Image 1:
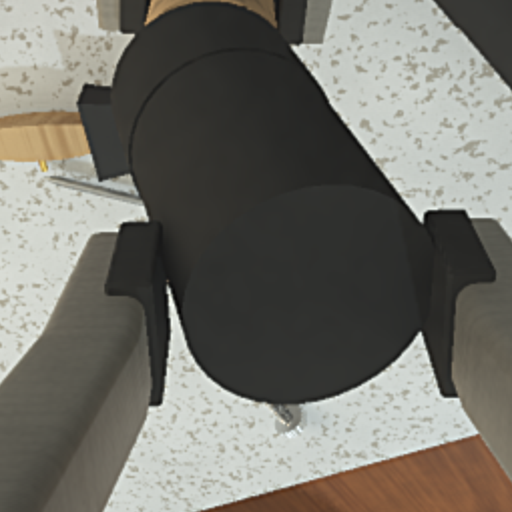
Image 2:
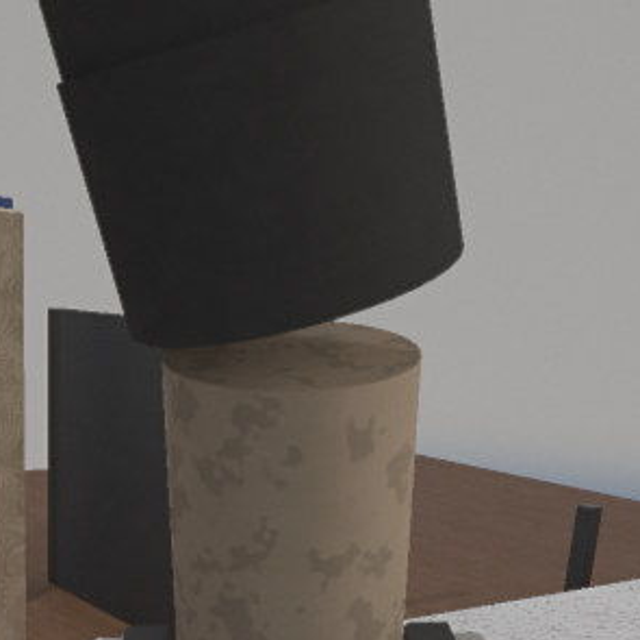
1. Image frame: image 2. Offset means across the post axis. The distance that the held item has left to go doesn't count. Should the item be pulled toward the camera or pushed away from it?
pulled

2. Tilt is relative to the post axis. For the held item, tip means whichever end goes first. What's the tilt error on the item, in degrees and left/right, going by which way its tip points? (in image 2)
13° right

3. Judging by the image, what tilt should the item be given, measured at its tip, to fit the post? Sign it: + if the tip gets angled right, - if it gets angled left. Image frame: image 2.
-13°

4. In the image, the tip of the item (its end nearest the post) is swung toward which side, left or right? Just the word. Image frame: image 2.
right
